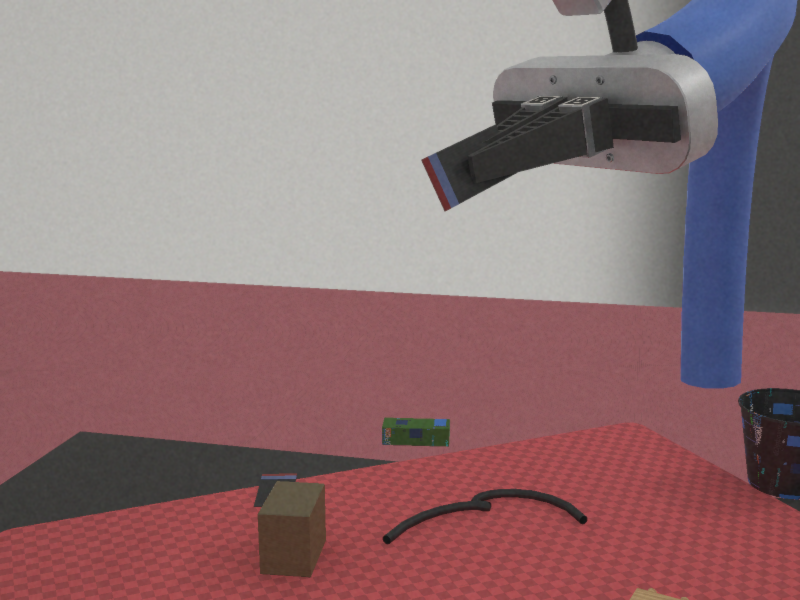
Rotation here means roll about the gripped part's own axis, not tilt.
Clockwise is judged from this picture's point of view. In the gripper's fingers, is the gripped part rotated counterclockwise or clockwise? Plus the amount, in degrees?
Counterclockwise, 19°

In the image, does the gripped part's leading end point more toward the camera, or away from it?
Toward

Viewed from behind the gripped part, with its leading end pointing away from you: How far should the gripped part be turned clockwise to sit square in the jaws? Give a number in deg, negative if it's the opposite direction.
-19
